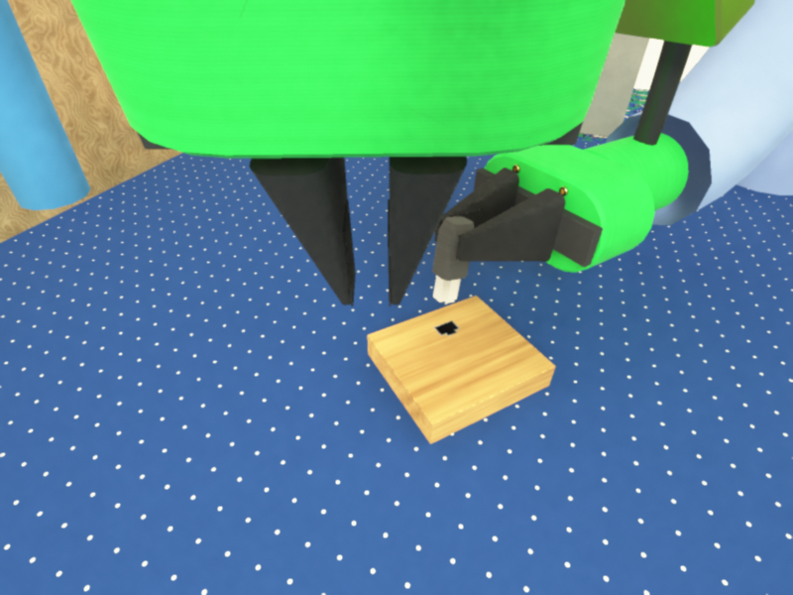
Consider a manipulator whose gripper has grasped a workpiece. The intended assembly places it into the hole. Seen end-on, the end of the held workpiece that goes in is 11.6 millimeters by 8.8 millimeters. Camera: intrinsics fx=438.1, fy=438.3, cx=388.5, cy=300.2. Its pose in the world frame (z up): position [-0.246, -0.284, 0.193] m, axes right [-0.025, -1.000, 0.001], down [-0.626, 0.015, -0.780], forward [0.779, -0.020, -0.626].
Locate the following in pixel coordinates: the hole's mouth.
(446,327)
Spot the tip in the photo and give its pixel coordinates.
(444,298)
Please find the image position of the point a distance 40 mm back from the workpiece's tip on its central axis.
(457,230)
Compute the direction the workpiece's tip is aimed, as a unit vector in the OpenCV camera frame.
[-0.10, 0.87, 0.48]
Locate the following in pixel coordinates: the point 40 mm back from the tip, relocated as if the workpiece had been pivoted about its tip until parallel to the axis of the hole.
(451,235)
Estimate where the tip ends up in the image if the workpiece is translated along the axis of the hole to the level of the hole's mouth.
(441,330)
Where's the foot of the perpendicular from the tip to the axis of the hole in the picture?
(450,296)
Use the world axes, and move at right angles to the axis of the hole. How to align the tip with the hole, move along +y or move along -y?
-y
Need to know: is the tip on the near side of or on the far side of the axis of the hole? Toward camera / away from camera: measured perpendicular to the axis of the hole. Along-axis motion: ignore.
near side
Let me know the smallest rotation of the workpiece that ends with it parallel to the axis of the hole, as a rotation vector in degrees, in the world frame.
[-6, -9, 0]
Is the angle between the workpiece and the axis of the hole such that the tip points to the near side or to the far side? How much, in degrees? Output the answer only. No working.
near side, 10°
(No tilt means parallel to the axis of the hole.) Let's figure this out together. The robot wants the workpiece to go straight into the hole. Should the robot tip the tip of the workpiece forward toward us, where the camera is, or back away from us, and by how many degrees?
Back away from us, 10 degrees.
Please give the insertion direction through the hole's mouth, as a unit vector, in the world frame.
[0.00, 0.00, -1.00]
